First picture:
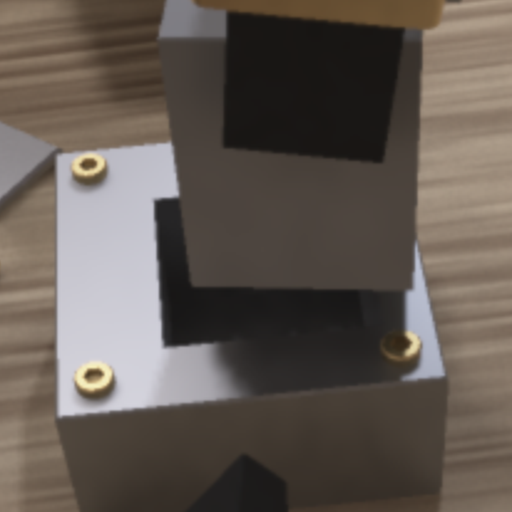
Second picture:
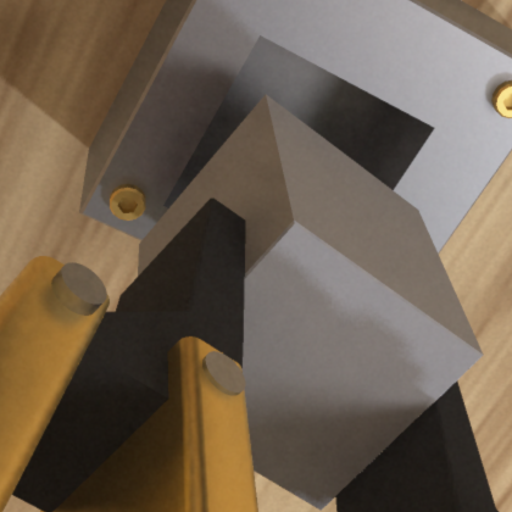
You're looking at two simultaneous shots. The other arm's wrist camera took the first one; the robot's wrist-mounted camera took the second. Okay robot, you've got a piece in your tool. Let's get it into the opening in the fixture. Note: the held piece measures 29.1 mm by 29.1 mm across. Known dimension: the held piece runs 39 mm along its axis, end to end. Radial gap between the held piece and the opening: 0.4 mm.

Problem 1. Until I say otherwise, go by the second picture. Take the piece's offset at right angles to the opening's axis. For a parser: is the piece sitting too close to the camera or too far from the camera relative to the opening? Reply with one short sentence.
It is too far from the camera.
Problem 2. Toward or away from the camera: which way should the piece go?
Toward the camera
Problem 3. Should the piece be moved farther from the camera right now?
No
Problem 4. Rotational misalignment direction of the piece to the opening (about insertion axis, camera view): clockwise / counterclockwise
clockwise
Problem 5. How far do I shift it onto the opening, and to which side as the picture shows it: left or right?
4.6 mm to the right
